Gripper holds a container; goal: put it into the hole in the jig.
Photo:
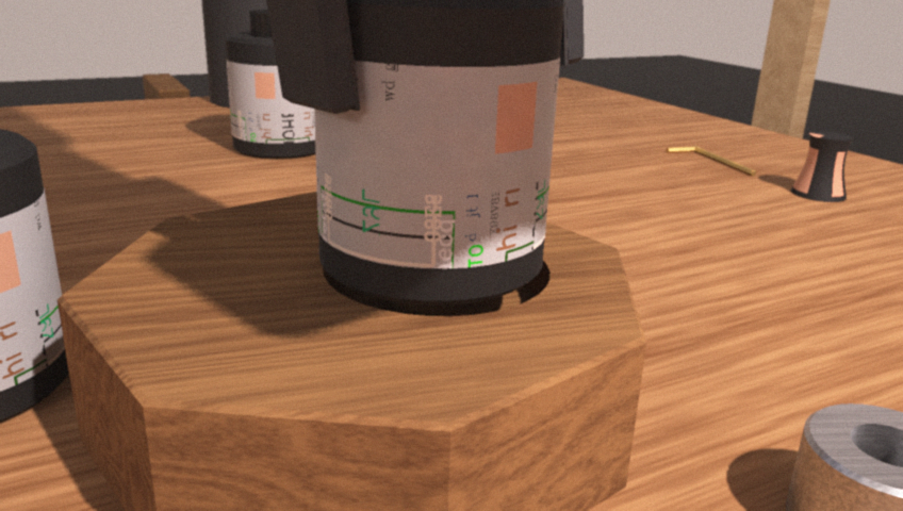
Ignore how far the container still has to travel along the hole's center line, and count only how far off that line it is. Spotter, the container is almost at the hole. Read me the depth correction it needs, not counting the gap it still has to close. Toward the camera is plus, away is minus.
-1.0 mm
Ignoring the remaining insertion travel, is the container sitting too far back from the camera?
No.
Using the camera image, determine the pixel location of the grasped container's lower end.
(431, 261)
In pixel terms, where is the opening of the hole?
(437, 266)
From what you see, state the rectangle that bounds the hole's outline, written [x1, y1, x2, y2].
[322, 228, 550, 316]
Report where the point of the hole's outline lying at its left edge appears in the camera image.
(324, 263)
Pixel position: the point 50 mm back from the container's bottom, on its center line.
(437, 43)
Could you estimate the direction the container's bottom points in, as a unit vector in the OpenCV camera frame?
[-0.03, 0.93, 0.37]
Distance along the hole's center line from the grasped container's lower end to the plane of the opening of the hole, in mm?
1.6 mm
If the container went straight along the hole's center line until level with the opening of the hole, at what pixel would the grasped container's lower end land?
(431, 268)
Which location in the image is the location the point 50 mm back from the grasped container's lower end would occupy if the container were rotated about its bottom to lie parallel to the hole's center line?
(437, 43)
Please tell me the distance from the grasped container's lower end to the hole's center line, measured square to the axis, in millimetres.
1.7 mm
